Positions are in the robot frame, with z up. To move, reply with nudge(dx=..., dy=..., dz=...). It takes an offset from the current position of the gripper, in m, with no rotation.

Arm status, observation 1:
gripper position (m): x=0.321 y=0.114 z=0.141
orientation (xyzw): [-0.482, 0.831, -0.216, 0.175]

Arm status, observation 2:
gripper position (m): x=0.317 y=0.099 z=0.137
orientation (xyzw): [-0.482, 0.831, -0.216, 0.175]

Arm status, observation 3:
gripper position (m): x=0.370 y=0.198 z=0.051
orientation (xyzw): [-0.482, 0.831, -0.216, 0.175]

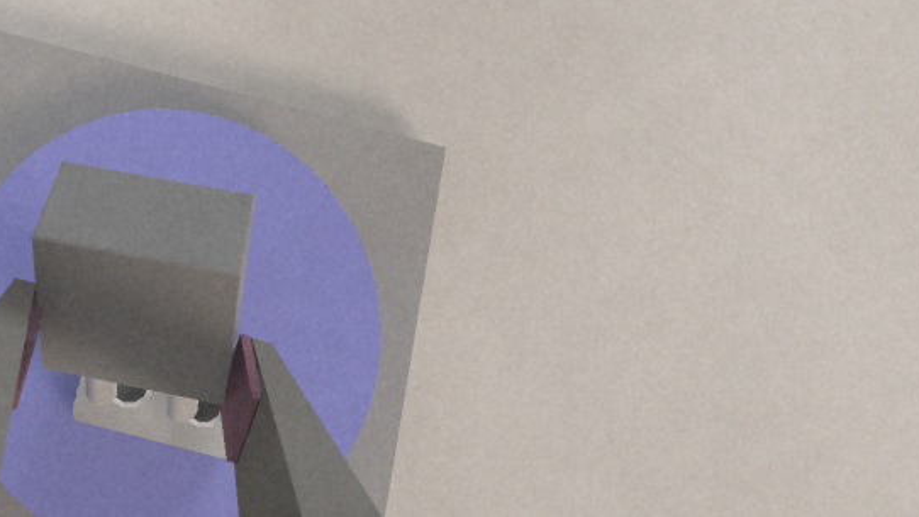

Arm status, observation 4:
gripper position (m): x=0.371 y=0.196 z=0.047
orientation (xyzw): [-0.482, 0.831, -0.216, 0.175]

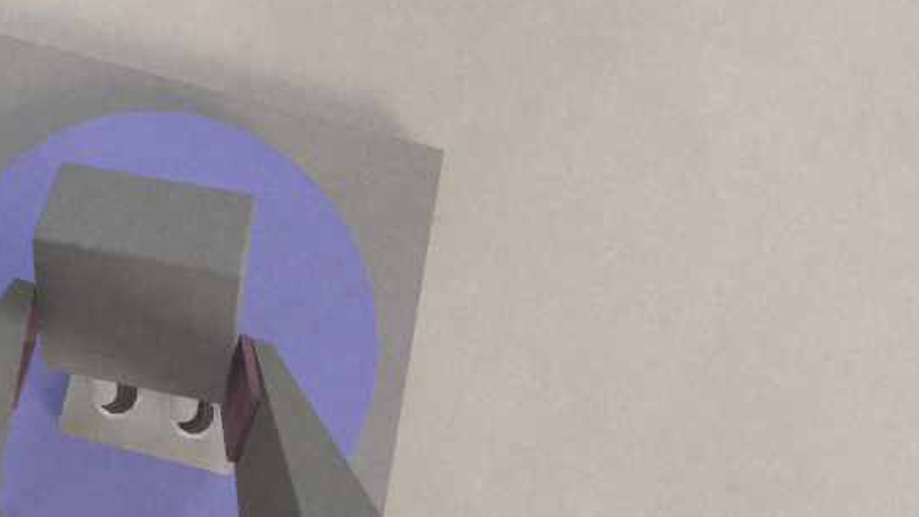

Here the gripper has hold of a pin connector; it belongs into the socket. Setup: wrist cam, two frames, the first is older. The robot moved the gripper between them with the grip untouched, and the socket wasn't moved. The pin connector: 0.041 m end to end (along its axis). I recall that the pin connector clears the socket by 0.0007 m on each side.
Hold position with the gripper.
nudge(dx=0.000, dy=0.000, dz=0.000)
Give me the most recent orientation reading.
[-0.482, 0.831, -0.216, 0.175]
